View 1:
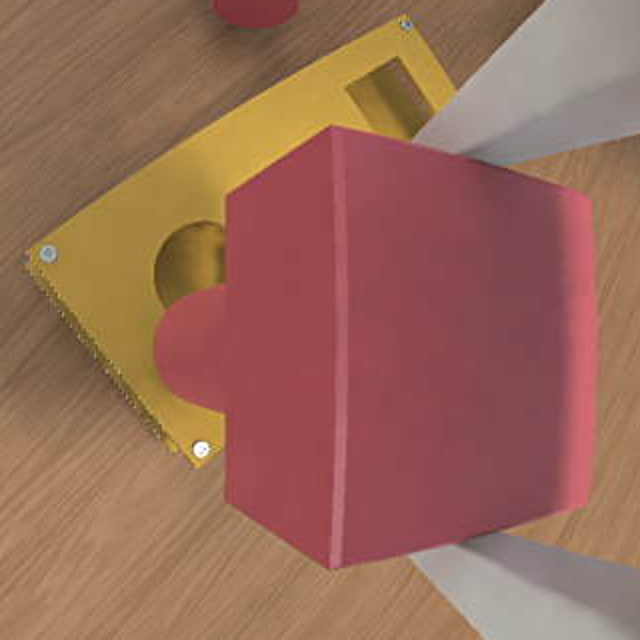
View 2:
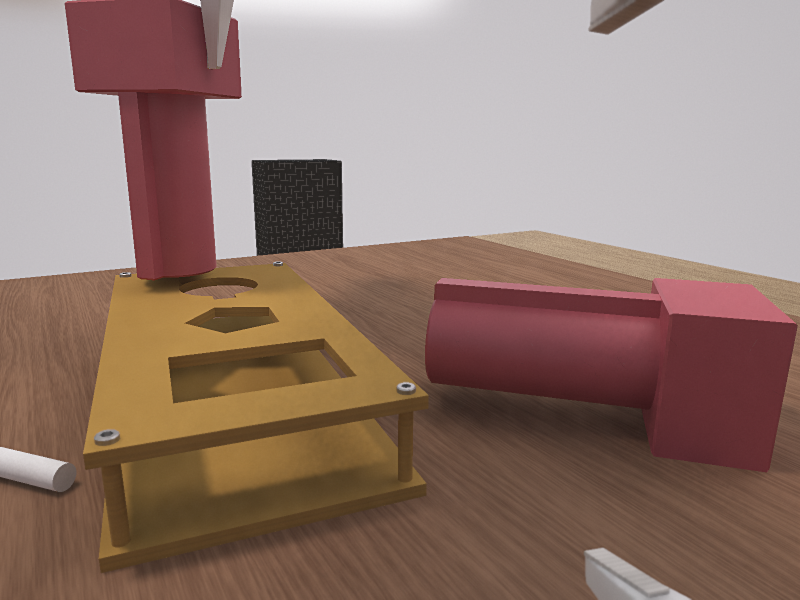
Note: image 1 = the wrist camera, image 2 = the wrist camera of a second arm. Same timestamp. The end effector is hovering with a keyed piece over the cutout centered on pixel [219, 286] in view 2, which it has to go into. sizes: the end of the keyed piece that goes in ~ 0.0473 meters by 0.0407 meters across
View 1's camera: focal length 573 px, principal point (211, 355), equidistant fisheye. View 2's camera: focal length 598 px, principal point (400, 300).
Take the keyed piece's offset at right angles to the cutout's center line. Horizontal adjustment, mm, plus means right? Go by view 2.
20.4 mm
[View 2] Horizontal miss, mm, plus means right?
-20.4 mm
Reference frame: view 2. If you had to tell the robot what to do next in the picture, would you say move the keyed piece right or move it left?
I'd say move it right.
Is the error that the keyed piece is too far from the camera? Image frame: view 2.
Yes
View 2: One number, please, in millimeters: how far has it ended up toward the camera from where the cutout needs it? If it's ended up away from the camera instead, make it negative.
-17.1 mm
